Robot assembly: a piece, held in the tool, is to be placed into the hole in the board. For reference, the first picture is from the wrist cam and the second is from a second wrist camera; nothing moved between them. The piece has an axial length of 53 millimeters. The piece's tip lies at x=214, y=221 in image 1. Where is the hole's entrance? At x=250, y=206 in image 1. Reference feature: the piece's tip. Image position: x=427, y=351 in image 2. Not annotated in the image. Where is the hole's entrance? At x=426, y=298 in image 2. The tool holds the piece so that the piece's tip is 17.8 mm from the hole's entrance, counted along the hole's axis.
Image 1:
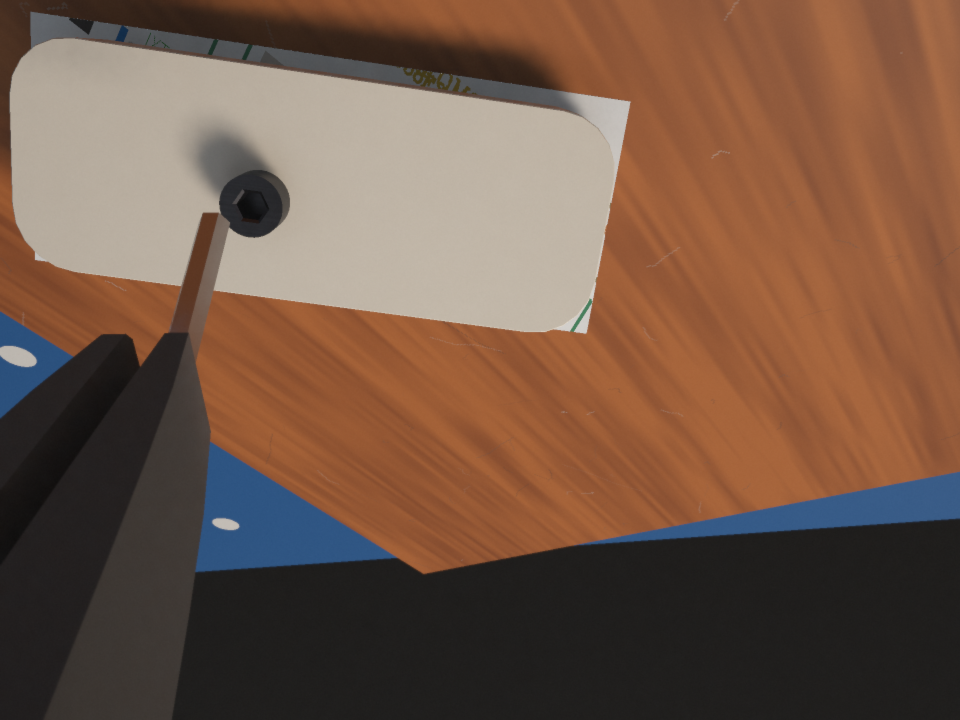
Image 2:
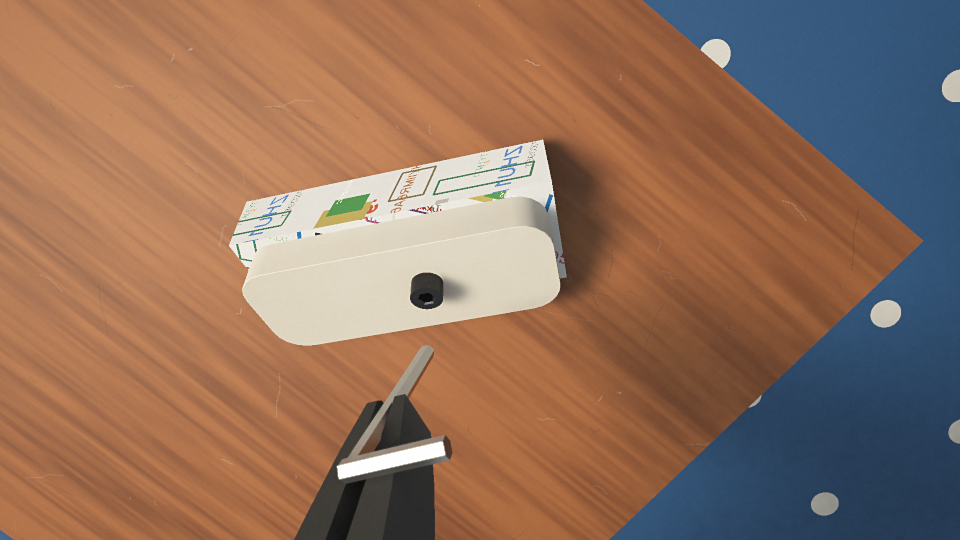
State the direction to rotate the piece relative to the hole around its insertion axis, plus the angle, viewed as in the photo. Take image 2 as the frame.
clockwise, 9°
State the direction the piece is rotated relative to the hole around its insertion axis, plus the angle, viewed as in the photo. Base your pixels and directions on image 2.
counterclockwise, 9°
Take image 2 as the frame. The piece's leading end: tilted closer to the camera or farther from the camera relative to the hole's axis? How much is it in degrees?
Farther, 31°
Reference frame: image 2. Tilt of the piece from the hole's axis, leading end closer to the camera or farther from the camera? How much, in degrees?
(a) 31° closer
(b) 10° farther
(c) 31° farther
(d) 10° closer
c
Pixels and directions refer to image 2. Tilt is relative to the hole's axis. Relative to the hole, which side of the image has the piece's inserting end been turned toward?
Right
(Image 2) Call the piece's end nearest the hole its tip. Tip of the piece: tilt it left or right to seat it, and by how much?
Left by 14°
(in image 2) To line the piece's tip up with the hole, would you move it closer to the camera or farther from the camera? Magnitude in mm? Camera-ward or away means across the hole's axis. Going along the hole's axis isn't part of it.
Closer, 0.5 mm
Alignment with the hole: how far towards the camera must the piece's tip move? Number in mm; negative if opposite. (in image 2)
+0.5
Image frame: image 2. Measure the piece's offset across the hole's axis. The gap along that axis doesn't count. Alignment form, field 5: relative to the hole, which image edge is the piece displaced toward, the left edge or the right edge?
Right edge
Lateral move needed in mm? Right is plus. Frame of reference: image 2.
-0.8 mm
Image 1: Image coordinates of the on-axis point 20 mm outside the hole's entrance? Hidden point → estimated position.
x=214, y=230
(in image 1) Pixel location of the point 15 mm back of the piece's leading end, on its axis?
x=192, y=307
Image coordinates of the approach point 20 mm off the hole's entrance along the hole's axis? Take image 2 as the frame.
x=424, y=357
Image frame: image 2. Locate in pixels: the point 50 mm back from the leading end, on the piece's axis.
x=357, y=464
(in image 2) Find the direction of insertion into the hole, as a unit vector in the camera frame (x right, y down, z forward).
[-0.04, -0.73, 0.68]
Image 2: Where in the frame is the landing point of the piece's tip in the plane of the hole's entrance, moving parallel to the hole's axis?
x=429, y=300
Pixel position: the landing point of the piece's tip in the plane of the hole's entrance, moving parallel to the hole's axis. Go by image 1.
x=246, y=201
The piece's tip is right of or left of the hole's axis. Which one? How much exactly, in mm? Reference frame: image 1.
Left, 0.5 mm
